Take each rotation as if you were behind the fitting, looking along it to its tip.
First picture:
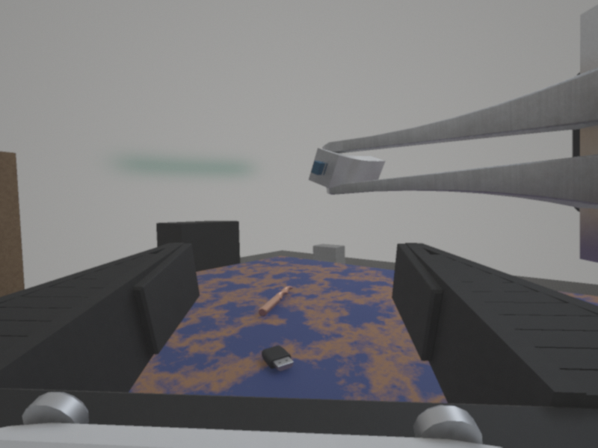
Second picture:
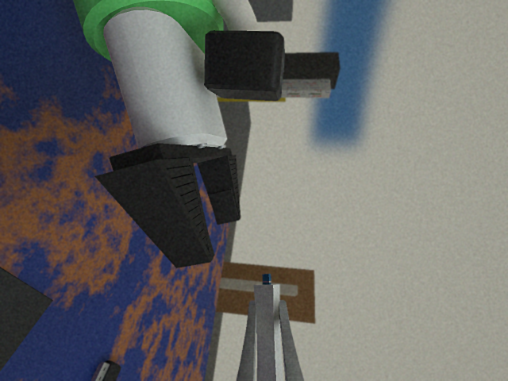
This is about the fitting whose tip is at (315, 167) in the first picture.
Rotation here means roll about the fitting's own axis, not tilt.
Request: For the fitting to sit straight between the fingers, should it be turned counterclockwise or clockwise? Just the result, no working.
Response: clockwise
